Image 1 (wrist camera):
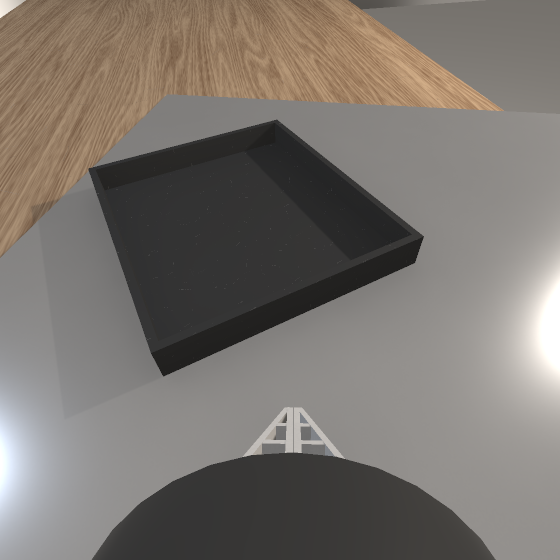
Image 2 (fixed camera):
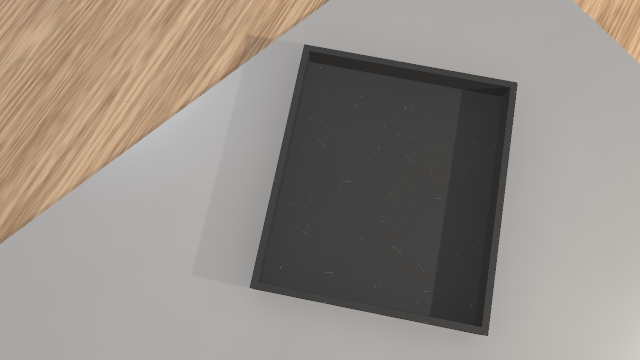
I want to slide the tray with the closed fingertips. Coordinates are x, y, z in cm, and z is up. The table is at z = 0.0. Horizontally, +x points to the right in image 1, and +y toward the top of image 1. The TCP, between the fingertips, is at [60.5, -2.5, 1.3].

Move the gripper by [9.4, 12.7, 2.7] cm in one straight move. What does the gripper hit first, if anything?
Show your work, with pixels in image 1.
Path of the gripper's tip: [293, 429] to [469, 158]
Height above the table: 1.3 cm to 4.0 cm
Nothing is in the way.
Answer: Nothing
